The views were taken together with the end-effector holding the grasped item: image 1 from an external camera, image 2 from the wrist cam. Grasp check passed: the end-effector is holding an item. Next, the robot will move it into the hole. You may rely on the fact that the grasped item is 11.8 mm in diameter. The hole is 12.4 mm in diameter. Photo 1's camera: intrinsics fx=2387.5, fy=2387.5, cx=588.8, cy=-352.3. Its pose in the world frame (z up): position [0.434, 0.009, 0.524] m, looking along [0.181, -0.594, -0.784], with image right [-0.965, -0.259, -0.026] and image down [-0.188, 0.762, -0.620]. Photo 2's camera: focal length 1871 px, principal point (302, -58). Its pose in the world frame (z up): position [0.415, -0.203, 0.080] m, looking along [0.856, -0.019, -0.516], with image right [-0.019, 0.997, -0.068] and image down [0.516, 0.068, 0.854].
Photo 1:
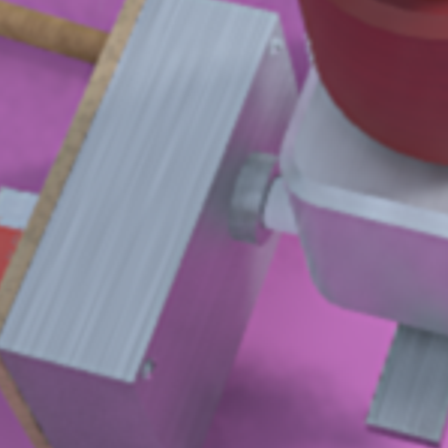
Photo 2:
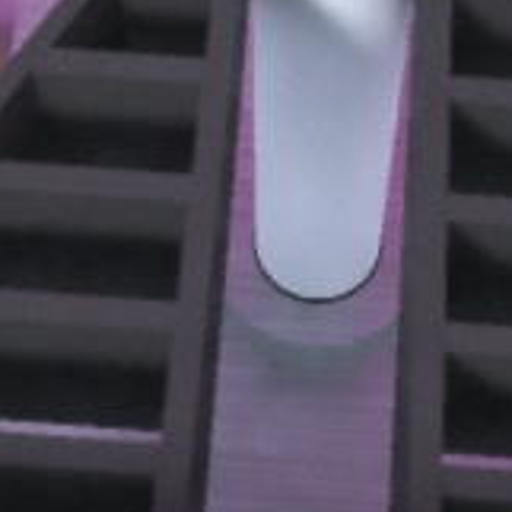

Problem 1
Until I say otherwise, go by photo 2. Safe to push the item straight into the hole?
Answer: Yes. It's lined up and straight, so guide it straight in.
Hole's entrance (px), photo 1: (272, 201)
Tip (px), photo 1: (272, 202)
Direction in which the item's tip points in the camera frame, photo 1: [-0.97, -0.19, 0.18]
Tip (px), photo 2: (317, 239)
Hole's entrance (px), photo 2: (317, 241)
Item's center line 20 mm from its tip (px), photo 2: (323, 148)
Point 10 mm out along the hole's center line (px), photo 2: (320, 199)
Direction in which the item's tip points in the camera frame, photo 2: [-0.02, 0.52, 0.85]
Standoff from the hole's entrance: 0.2 mm
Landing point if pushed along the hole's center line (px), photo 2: (317, 239)
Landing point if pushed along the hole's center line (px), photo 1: (272, 201)
